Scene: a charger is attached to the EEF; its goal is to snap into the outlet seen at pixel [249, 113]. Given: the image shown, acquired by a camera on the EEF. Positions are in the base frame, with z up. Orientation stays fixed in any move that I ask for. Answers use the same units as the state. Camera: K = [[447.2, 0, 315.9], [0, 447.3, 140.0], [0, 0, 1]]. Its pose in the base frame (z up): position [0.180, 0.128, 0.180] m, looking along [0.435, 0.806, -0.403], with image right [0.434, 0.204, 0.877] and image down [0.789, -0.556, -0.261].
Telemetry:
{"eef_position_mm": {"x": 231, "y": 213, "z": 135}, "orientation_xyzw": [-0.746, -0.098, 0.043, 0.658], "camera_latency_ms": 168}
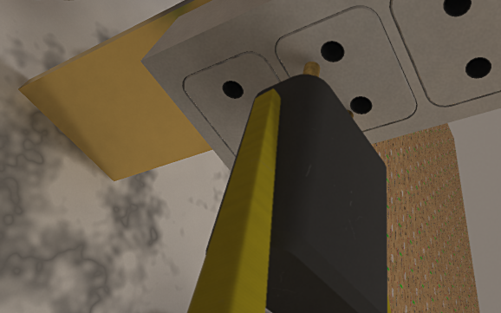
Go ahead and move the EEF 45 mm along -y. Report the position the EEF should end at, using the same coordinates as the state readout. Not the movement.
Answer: {"x": 231, "y": 168, "z": 135}
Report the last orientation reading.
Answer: [-0.746, -0.098, 0.043, 0.658]
